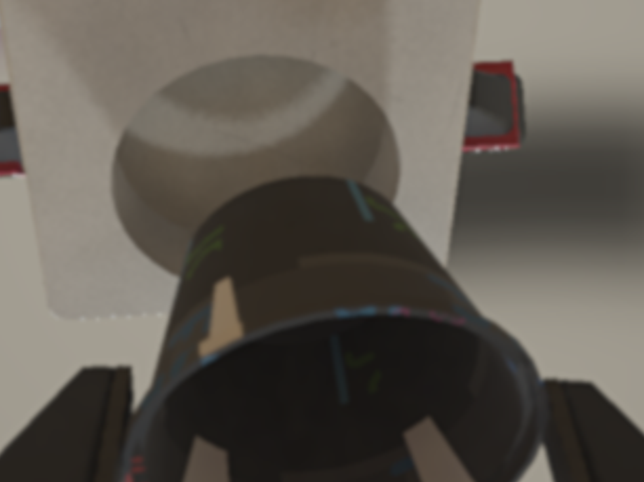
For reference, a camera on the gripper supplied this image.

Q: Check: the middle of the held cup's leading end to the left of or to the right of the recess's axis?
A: Right
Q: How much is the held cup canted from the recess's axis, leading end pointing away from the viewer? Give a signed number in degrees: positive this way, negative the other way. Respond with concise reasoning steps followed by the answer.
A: If it were straight, the held cup would be seen about 41° from end-on
It's seen about 45° from end-on
Its back end leans 45 - 41 = 4° away from the viewer, so its leading end points toward the viewer
So: -4
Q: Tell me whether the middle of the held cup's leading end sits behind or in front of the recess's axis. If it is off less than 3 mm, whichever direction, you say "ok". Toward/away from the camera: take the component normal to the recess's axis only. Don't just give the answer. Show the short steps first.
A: Leading end at (299, 265), recess at (257, 183)
Gap along the axis ≈ 9.2 mm
Pushed straight in, it lands at (292, 227)
Its miss has a component of 49.6 px away from the viewer
Scale that way ≈ 5.04 px/mm
Offset = 49.6 / 5.04 = 9.8 mm
So: Behind
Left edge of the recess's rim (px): (114, 207)
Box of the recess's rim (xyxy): [110, 55, 400, 292]
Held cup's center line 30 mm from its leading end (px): (333, 427)
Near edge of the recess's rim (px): (235, 57)
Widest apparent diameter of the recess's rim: 290 px
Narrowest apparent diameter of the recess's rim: 235 px
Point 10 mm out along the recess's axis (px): (263, 223)
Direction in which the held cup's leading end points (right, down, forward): [-0.14, -0.61, 0.78]
